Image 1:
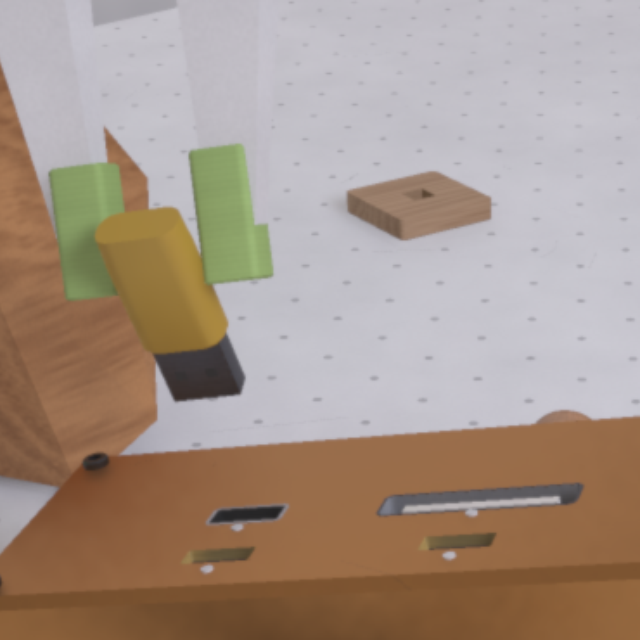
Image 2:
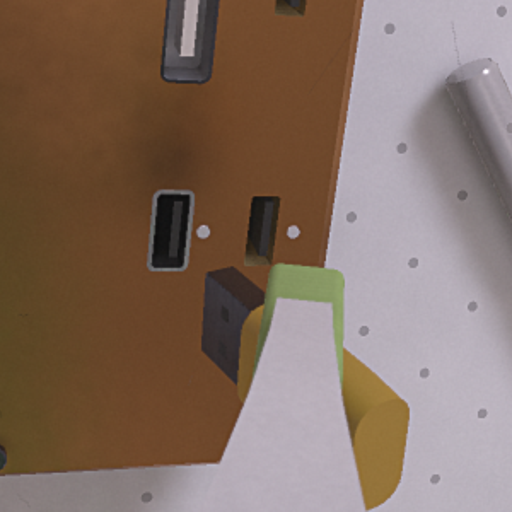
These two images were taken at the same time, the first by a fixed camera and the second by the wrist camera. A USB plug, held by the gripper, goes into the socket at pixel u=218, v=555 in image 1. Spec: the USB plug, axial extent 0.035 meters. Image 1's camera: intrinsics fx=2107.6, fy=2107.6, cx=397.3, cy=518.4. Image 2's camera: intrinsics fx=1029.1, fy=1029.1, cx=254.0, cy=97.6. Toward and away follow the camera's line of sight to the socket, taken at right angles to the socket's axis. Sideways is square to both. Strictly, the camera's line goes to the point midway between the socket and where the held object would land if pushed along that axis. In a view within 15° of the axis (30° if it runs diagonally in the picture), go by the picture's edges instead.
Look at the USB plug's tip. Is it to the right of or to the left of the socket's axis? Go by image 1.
Right
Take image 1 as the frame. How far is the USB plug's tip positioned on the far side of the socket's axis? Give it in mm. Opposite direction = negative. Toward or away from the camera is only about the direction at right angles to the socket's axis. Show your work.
Image 1: tip at (210, 390), socket at (218, 555)
Image 2: tip at (216, 307), socket at (262, 231)
Let g be the gap along the axis, d the offset away from image 1's camera, and s the offset to the right in image 1
s ≈ 5.7 mm
In image 1 it looks 26.8 mm out along the axis: 0.91 g + 0.41 d = 26.8
In image 2 it looks -10.3 mm across the axis (right is positive): -0.99 d + 0.11 s = -10.3
Solving: g = 24.5 mm, d = 11.0 mm
Answer: 11.0
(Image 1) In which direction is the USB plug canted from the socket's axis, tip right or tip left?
Right
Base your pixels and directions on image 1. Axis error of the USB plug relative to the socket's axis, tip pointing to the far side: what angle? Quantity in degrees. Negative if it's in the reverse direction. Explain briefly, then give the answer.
If it were straight, the USB plug would be seen about 70° from end-on
It's seen about 53° from end-on
Its tail end leans 70 - 53 = 17° to the near side, so its tip points to the far side
Answer: 17
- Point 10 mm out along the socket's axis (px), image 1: (203, 501)
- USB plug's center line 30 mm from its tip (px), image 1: (148, 250)
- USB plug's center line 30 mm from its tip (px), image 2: (350, 430)
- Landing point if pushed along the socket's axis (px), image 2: (186, 229)
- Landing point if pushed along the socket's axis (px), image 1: (244, 521)
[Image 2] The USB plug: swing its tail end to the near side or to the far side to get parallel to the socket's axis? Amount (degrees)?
Near side, 9°
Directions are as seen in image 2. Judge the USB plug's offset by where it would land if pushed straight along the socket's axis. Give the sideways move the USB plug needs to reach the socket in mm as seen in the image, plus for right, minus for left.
+10.8 mm
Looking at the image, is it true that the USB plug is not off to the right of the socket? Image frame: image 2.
Yes
